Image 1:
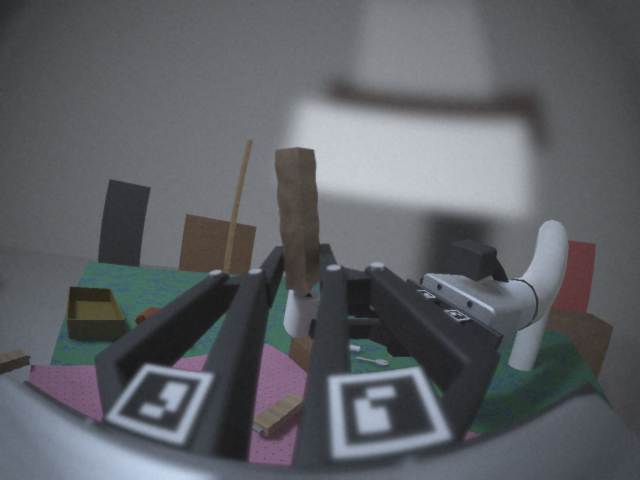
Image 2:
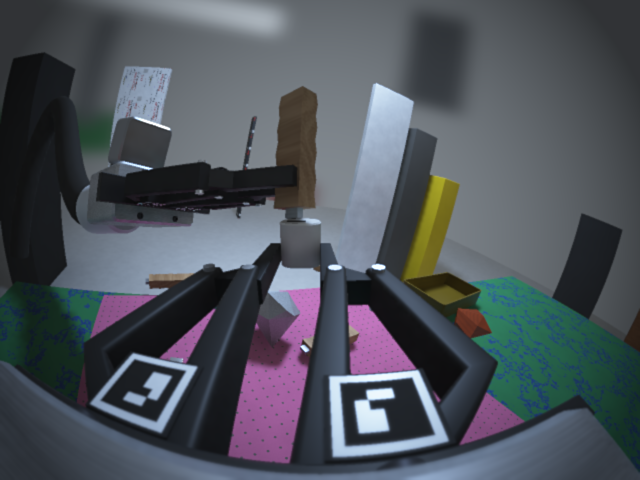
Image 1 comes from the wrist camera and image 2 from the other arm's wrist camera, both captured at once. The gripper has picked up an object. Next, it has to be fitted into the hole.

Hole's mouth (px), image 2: [296, 221]
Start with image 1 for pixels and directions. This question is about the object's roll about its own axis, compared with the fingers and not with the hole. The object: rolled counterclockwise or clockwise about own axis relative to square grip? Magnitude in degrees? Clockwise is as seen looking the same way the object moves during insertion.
23° clockwise
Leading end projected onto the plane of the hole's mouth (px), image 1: [305, 294]
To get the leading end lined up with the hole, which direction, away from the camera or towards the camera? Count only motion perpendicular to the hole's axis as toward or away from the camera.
Away
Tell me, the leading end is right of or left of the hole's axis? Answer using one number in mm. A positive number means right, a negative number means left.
-1
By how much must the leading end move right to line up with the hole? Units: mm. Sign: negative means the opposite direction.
1
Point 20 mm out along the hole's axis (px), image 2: [295, 181]
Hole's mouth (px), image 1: [306, 293]
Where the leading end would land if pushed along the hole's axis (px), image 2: [293, 220]
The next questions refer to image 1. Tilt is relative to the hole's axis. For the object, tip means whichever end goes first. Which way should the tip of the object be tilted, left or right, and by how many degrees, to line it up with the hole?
Left, 14 degrees
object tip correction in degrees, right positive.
-14
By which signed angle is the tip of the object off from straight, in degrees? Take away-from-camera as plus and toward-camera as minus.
+4°
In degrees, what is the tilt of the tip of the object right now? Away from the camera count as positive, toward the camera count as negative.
+4°
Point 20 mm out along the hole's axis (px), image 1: [313, 257]
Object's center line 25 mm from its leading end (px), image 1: [301, 245]
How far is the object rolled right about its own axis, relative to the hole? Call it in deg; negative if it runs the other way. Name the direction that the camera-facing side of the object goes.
-41
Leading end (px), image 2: [293, 218]
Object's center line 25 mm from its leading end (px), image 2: [295, 170]
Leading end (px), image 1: [305, 292]
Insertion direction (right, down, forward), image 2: [0.00, 0.97, 0.26]
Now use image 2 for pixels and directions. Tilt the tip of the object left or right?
Right
